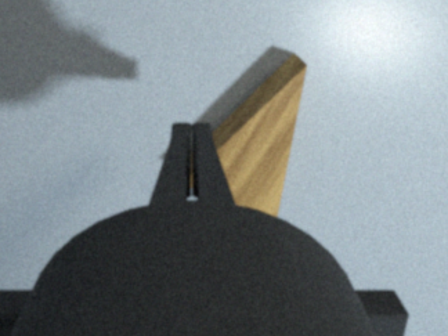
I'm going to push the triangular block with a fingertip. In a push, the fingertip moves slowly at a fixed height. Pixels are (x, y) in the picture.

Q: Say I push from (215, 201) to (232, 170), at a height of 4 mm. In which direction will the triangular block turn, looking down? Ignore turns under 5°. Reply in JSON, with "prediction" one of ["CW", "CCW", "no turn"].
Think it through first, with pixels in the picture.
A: In the picture, it goes mostly up.
The center of mass is at (250, 149). Projected to the push's height, it's at (248, 142).
The push's line passes through the center of mass.
Pushing up, through the center of mass, slides it with almost no turn.
Answer: {"prediction": "no turn"}
